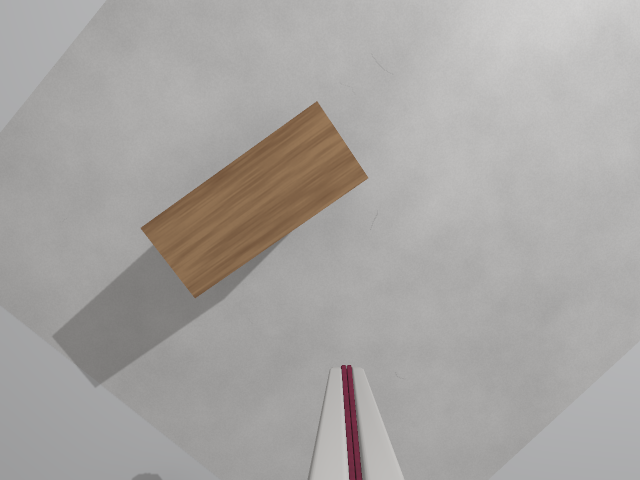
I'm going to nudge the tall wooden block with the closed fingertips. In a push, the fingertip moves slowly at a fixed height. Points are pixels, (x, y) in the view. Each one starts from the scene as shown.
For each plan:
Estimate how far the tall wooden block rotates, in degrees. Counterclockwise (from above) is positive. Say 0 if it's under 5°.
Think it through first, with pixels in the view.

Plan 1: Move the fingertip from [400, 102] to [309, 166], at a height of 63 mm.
Center of mass: [264, 195]
Looking along the push, its line passes 1 mm left of the center of mass.
That leaves almost no lever to turn it.
Answer: 0

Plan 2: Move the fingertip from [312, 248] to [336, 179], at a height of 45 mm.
Center of mass: [264, 195]
Looking along the push, its line passes 24 mm right of the center of mass.
Pushing on the right turns it counterclockwise.
Answer: 12

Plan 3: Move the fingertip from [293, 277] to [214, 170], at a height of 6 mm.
Center of mass: [264, 195]
Looking along the push, its line passes 16 mm left of the center of mass.
Pushing on the left turns it clockwise.
Answer: -52
